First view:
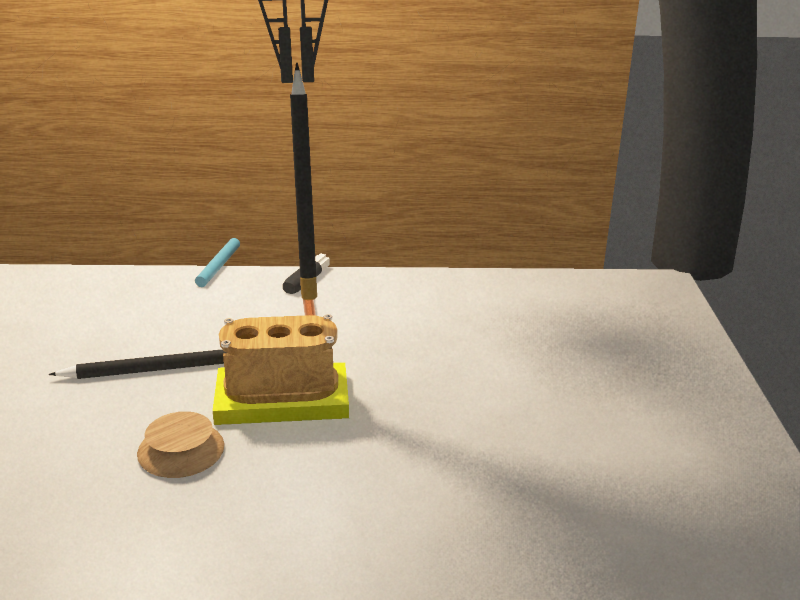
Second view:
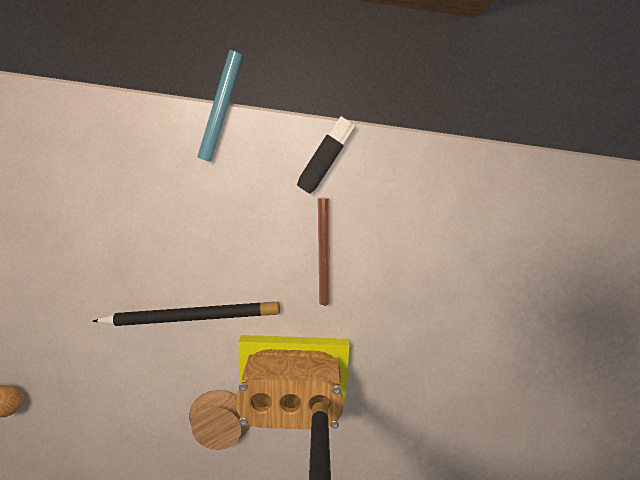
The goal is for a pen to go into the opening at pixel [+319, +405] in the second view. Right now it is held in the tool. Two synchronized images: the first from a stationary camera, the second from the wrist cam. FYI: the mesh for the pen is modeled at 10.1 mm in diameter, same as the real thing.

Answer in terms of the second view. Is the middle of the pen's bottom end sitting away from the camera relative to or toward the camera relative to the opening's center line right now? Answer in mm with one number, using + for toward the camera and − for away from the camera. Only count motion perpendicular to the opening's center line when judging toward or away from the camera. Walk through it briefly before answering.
The second view: leading end at [319, 409], opening at [319, 405]
The first view: leading end at [309, 298], opening at [311, 329]
Let g be the gap along the axis, d the offset away from the second view's camera, and s the offset to the right in the second view
s ≈ 0.2 mm
In the second view it looks 2.3 mm out along the axis: 0.59 g + 0.81 d = 2.3
In the first view it looks 19.8 mm out along the axis: 0.86 g - 0.51 d + 0.02 s = 19.8
Solving: g = 17.3 mm, d = -9.7 mm
Answer: +9.7
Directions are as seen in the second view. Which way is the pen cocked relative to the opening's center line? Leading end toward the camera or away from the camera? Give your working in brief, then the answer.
If it were straight, the pen would be seen about 36° from end-on
It's seen about 23° from end-on
Its rear end leans 36 - 23 = 13° toward the camera, so its leading end points away from the camera
Answer: Away
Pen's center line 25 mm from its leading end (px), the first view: [307, 260]
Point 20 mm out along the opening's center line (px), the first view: [309, 302]
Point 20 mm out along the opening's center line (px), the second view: [319, 425]
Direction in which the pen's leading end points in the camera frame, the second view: [0.00, 0.00, 1.00]
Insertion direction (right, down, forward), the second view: [0.00, -0.24, 0.97]
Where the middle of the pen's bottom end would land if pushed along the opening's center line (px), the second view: [319, 392]
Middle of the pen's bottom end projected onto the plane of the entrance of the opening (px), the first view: [310, 322]
